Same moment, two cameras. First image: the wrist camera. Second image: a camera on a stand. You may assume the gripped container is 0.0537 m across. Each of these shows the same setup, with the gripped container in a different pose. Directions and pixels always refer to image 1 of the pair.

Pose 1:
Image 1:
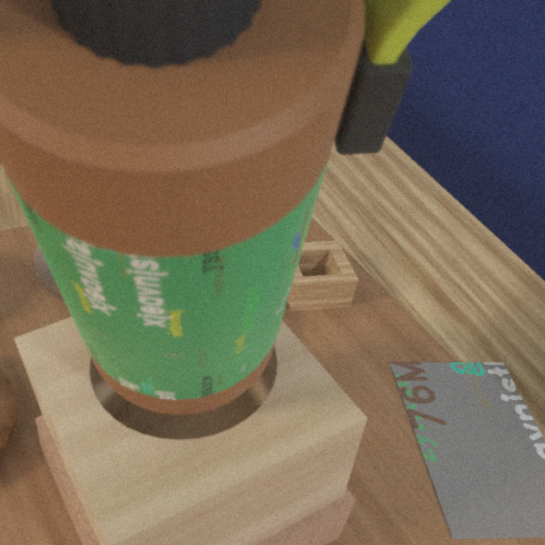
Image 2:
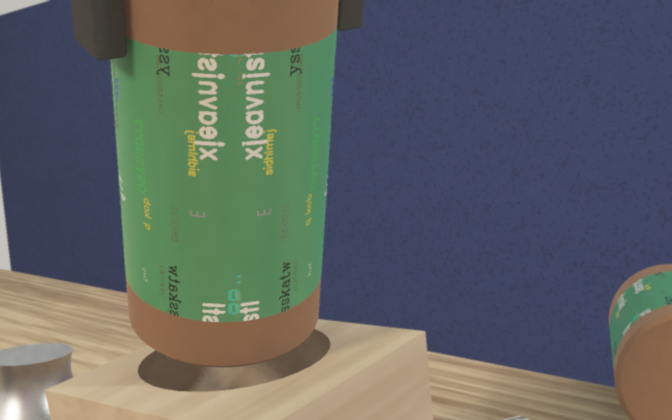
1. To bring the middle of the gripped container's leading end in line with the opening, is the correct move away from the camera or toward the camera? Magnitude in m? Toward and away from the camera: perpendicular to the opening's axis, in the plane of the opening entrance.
Toward, 0.0035 m
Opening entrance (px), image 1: (183, 360)
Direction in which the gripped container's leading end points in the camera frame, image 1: [-0.01, 0.37, 0.93]

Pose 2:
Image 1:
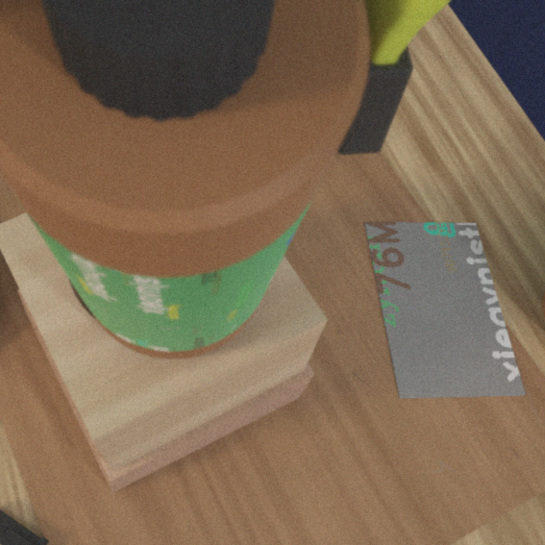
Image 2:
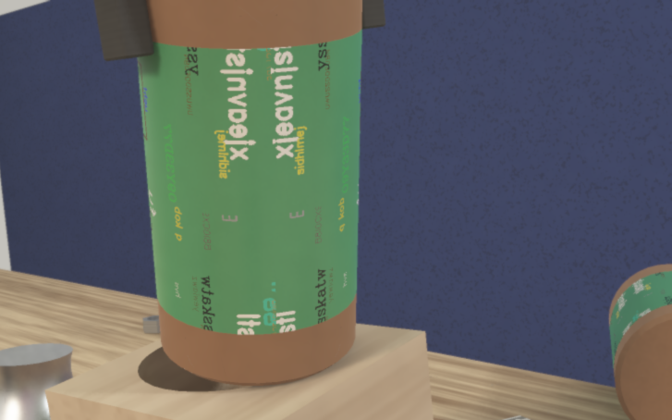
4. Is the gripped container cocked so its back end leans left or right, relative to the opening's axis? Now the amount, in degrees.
0 degrees
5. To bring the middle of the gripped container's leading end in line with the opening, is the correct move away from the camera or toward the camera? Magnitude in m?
Away, 0.0083 m
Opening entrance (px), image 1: (157, 255)
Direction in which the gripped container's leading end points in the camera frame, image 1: [-0.04, 0.17, 0.98]

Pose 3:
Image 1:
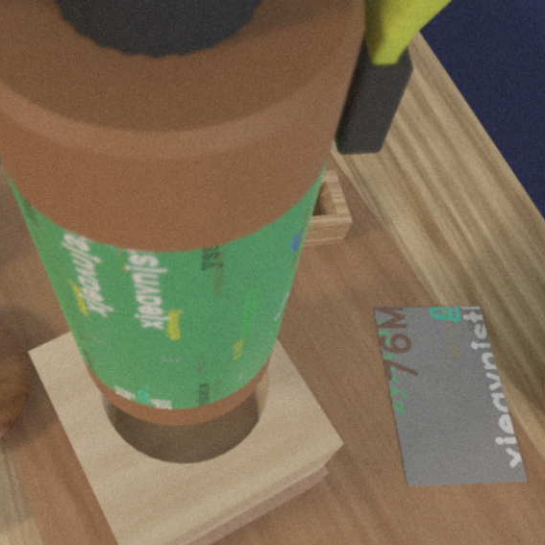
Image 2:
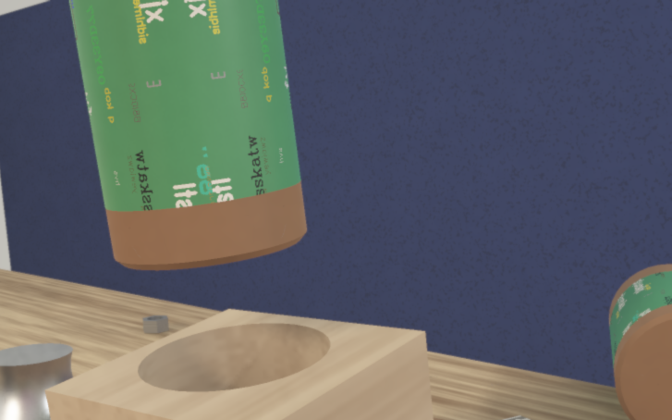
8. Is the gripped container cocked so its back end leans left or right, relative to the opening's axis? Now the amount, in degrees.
Right, 1 degree
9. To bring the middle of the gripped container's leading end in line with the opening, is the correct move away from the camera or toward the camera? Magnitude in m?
Toward, 0.0025 m
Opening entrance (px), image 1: (184, 379)
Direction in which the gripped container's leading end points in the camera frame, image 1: [-0.02, 0.41, 0.91]

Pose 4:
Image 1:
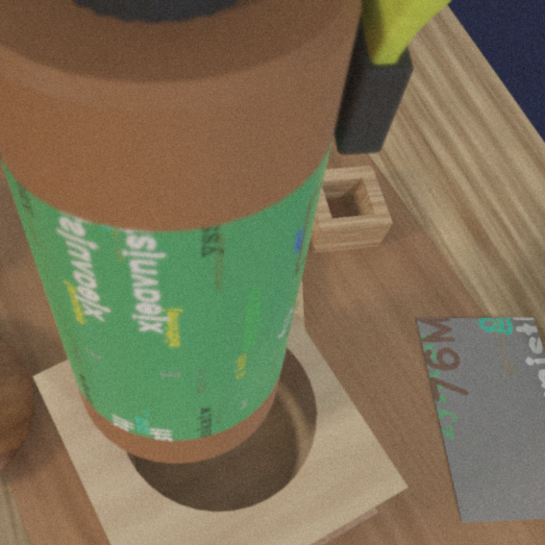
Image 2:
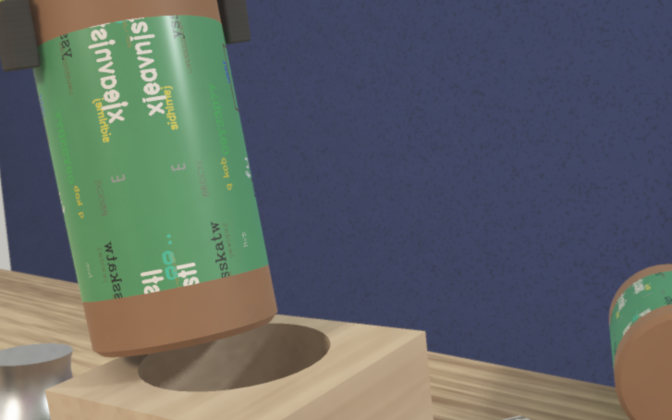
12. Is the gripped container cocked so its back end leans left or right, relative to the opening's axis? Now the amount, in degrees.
0 degrees
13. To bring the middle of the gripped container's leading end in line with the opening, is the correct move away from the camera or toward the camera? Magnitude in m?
Toward, 0.0087 m
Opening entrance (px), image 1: (217, 409)
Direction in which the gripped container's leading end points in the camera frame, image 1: [-0.01, 0.54, 0.84]

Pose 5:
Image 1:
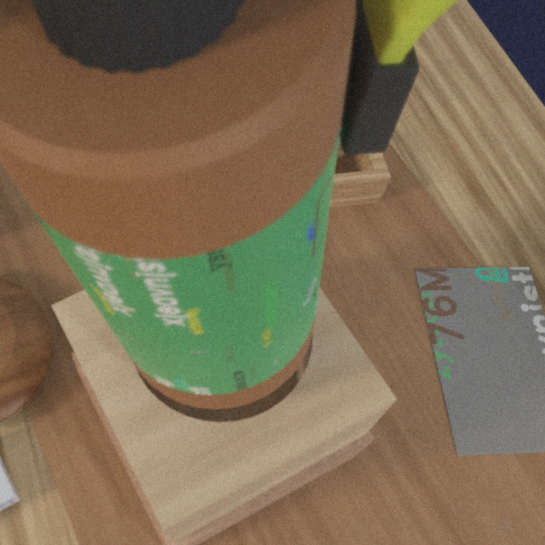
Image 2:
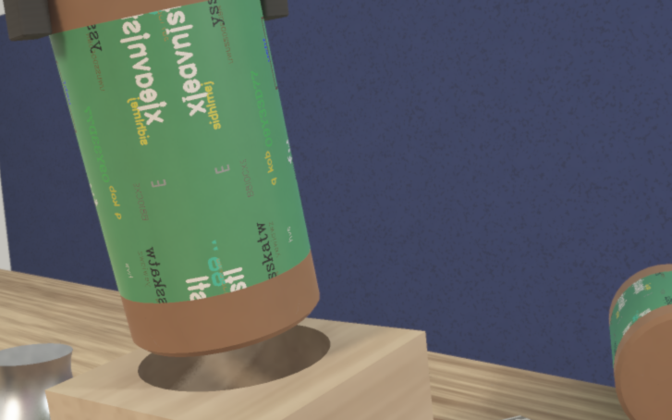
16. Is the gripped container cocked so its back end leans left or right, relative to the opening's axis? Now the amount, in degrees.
Left, 5 degrees
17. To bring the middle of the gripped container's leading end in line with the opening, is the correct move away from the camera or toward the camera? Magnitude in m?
Away, 0.0003 m
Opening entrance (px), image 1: (220, 332)
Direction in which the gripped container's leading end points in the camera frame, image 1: [0.11, 0.36, 0.93]
